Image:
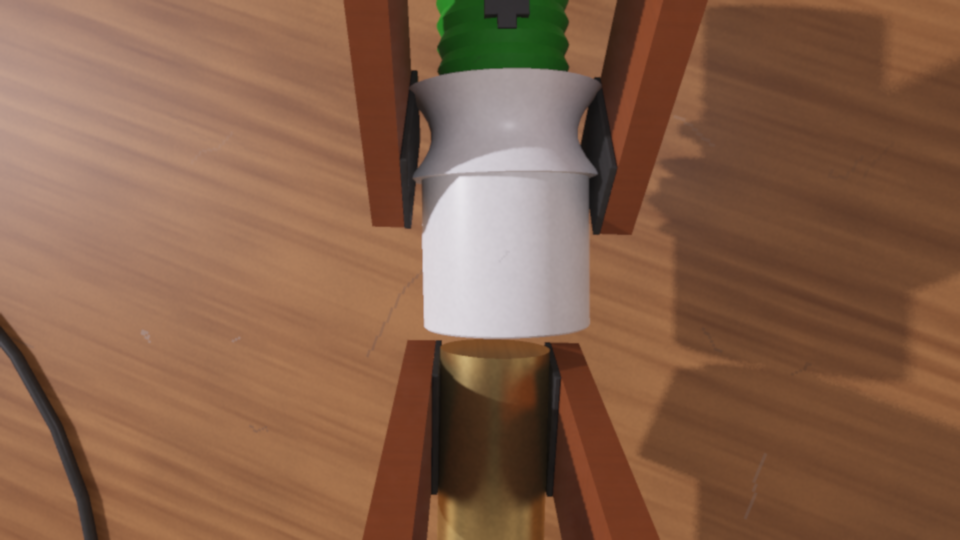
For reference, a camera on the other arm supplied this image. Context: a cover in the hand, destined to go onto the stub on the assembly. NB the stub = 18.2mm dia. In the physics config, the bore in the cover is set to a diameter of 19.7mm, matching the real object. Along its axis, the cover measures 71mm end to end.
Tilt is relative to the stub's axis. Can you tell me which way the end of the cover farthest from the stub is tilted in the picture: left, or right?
Left
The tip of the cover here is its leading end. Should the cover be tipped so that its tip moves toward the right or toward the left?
Its tip should move toward the left.
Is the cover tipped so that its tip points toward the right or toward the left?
Its tip points toward the right.
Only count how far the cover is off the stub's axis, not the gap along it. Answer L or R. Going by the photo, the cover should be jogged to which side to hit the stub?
L
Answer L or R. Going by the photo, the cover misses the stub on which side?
R
